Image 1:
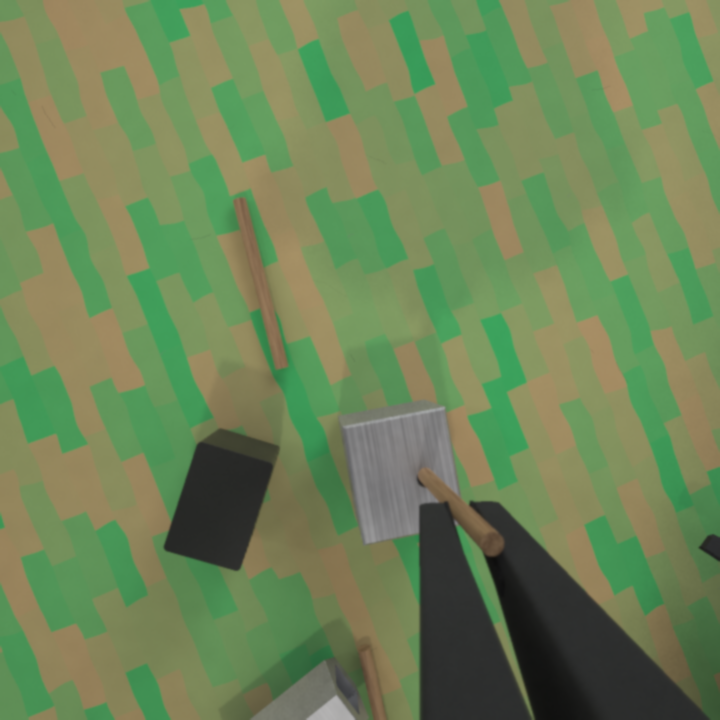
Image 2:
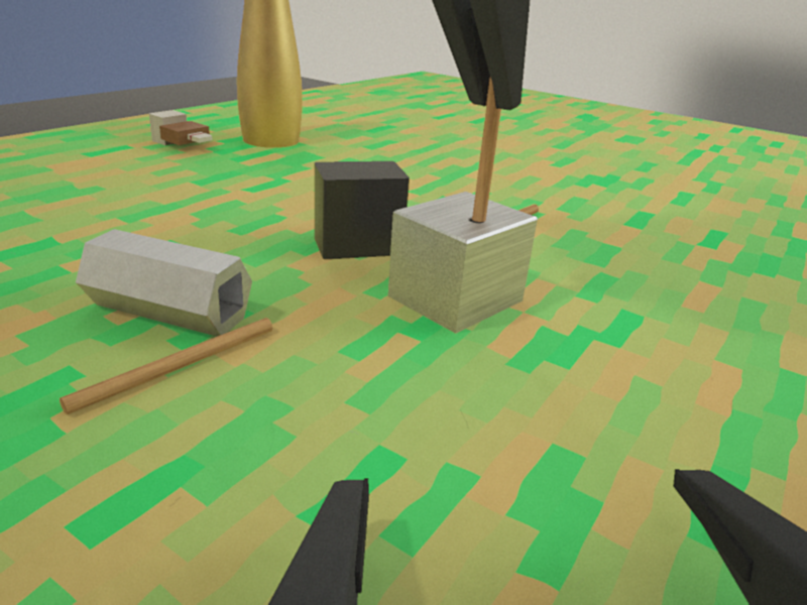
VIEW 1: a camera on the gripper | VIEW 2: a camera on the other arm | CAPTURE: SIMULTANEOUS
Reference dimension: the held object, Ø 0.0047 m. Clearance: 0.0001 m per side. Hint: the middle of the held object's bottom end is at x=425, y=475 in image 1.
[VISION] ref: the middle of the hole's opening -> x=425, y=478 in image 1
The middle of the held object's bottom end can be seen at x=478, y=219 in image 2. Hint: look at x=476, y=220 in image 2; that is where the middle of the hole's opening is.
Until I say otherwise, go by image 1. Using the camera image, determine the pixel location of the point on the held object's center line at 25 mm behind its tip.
x=444, y=495
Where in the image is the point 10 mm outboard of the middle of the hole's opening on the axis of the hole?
x=432, y=486
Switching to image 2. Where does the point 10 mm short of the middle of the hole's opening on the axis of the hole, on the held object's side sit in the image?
x=480, y=191
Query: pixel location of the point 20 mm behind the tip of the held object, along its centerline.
x=486, y=160
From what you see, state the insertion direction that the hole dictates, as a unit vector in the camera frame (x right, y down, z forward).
[-0.07, 0.88, 0.47]
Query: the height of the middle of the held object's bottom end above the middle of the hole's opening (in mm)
0.1
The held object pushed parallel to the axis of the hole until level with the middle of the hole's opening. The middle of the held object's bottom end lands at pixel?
x=478, y=219
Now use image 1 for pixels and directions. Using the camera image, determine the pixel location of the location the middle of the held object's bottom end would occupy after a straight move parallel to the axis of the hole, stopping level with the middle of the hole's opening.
x=425, y=475
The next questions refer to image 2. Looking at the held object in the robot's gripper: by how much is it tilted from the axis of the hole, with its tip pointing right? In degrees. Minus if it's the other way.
0.0
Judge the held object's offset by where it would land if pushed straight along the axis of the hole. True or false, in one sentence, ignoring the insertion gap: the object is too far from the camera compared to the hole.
True, it is too far from the camera.
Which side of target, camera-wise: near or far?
Far.
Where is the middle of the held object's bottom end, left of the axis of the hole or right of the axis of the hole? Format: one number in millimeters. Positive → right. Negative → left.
0.8
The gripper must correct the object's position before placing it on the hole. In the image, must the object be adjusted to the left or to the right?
To the left
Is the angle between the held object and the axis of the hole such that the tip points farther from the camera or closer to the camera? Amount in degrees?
0.0°
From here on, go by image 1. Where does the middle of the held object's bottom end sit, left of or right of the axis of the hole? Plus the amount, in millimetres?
0.0 mm
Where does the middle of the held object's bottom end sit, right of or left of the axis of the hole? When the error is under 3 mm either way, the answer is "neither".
neither
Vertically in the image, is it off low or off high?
High
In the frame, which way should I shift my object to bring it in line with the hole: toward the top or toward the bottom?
bottom
